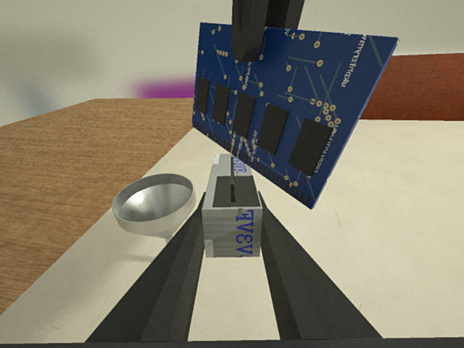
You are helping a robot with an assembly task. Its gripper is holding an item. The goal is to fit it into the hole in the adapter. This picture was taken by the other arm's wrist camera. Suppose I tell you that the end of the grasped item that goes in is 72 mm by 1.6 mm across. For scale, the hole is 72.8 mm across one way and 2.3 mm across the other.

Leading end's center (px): (236, 156)
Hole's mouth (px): (232, 173)
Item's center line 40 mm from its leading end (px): (261, 43)
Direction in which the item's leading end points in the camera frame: [-0.18, 0.84, 0.51]
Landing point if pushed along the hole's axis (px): (237, 206)
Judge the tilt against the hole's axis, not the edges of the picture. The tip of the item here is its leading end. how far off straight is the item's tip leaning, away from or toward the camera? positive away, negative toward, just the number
+8°
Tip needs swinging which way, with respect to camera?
Toward the camera.
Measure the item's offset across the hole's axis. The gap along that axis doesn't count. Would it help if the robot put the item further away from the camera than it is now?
Yes
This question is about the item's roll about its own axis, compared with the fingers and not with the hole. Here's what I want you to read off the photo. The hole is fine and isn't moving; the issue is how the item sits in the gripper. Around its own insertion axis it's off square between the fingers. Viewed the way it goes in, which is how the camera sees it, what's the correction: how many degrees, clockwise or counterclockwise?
19 degrees clockwise
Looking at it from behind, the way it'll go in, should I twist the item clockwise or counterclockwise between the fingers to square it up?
clockwise
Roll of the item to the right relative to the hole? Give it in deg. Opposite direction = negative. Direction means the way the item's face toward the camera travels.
40
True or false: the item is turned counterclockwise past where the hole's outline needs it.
True
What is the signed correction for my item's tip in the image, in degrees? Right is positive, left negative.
11°
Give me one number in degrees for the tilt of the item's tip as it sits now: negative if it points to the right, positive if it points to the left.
+11°
